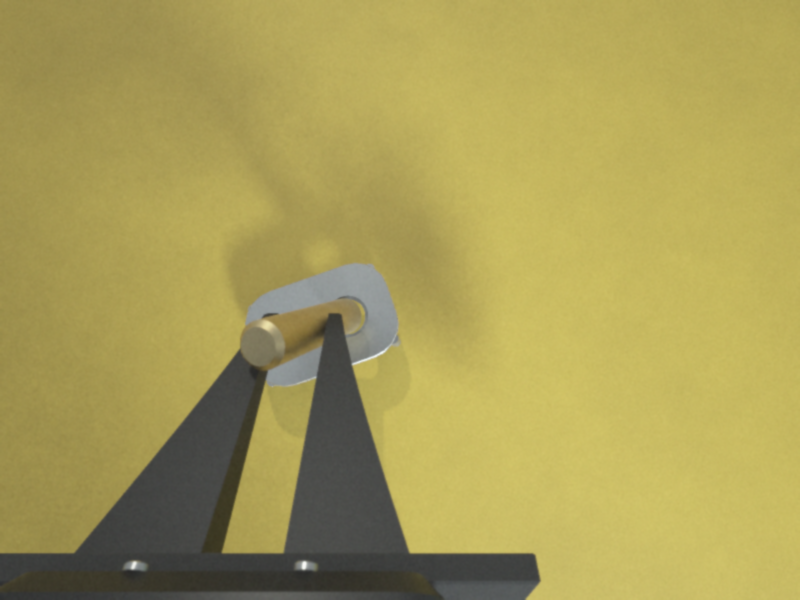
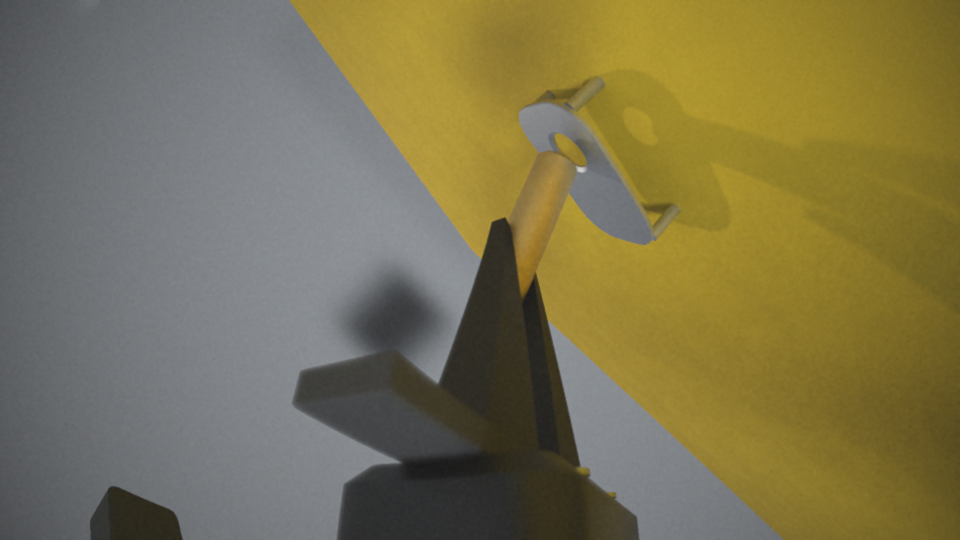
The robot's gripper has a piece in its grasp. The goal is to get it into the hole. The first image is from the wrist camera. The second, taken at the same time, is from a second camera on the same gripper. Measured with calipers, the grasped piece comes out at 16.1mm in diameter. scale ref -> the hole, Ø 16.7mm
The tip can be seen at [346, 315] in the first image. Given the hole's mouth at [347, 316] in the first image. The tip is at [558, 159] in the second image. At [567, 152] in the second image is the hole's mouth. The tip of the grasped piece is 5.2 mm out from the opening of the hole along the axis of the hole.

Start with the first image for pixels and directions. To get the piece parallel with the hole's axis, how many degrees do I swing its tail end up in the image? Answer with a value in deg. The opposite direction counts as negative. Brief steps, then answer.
Tip at [346, 315]
50 mm back along its center line: [288, 336]
If it were straight, that would be at [319, 292]
The difference has a component of 41.4 px down in the image
At about 2.89 px/mm, that's 41.4 / 2.89 = 14.3 mm
Its tail end leans asin(14.3 / 50) = 17° that way, so its tip points up in the image
=> 17

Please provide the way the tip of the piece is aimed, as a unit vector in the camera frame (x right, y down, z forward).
[0.28, -0.10, 0.95]

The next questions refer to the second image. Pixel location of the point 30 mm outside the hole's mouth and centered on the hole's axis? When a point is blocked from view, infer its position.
[512, 205]

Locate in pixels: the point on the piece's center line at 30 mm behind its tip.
[528, 231]

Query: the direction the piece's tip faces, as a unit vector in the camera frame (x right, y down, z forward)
[0.41, -0.90, 0.14]

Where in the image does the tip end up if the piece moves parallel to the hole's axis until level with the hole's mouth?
[567, 151]

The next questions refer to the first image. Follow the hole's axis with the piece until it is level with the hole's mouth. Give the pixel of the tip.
[348, 317]
